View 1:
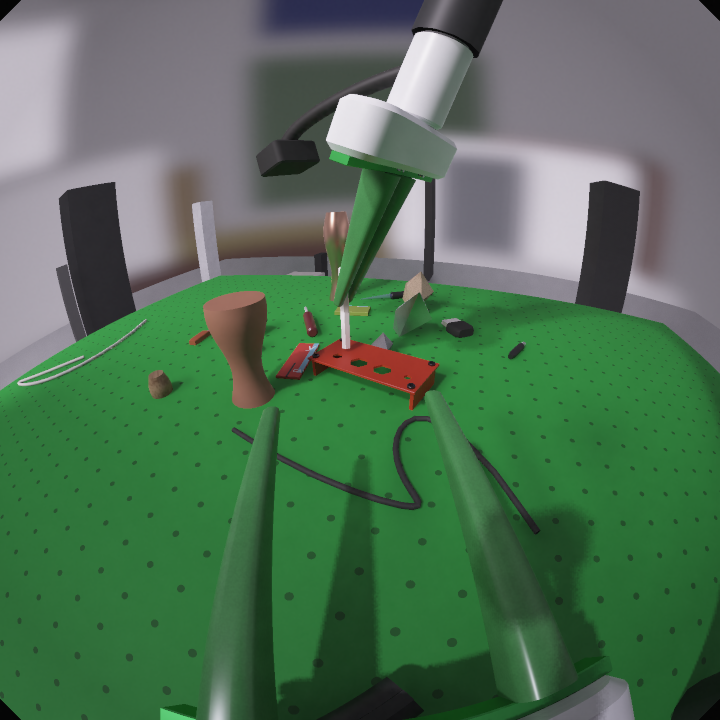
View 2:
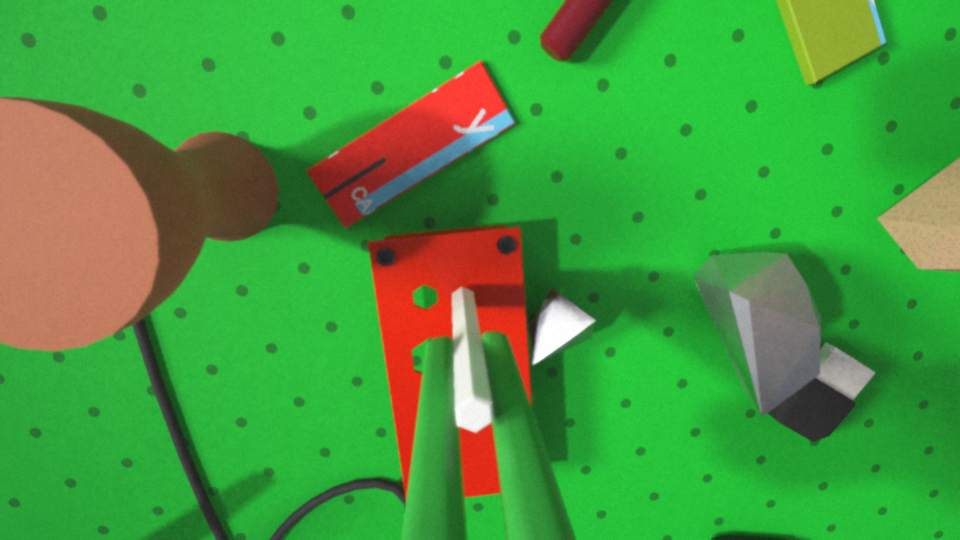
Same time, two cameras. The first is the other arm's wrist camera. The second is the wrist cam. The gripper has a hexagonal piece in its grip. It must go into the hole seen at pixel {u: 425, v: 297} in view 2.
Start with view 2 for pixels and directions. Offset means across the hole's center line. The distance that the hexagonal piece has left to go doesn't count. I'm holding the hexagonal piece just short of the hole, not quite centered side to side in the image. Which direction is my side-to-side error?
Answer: Rightward.

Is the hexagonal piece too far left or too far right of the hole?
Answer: right

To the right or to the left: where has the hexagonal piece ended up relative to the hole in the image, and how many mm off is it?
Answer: To the right, 13.1 mm

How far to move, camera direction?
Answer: 1.1 mm away from the camera.
